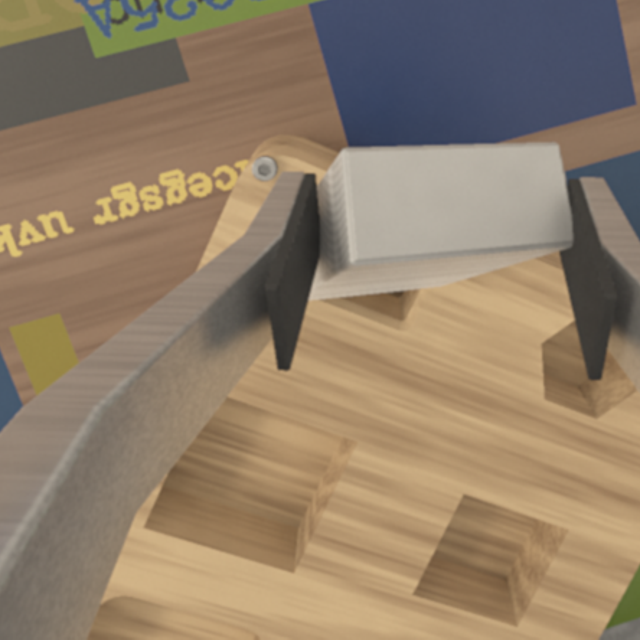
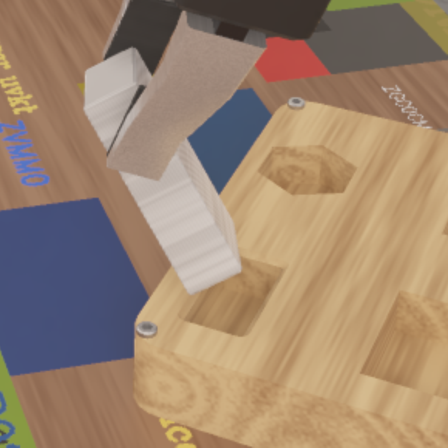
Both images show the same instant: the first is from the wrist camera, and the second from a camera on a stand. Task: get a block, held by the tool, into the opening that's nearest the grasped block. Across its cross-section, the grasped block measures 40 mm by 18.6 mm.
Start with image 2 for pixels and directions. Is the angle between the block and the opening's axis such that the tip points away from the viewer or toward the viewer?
toward
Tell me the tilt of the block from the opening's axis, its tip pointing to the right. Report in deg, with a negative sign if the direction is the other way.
31
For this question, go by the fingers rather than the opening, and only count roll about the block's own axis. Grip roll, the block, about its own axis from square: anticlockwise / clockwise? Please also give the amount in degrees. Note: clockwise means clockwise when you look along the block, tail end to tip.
9 deg anticlockwise
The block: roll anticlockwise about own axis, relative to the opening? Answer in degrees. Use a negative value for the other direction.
26
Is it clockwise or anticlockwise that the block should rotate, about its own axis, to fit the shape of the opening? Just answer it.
clockwise
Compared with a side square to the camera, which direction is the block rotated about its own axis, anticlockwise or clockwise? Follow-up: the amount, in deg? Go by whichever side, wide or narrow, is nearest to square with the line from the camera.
9 deg clockwise
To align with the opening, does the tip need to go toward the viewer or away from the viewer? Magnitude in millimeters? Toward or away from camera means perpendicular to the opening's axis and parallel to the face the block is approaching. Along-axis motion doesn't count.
2.5 mm toward
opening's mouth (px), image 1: [352, 269]
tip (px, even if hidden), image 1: [365, 257]
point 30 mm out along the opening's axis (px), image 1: [353, 322]
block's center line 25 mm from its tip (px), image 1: [391, 242]
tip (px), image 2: [213, 259]
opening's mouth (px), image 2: [234, 289]
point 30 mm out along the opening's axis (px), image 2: [239, 211]
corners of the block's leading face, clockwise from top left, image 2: [187, 247], [232, 226], [240, 272], [192, 295]
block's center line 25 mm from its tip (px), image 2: [176, 194]
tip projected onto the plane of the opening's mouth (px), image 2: [211, 282]
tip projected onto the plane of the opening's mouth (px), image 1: [365, 244]
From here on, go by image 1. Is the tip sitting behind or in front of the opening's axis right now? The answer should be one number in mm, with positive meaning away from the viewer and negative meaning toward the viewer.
-6.9
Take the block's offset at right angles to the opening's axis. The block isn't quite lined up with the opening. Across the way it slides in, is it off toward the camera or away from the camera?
toward
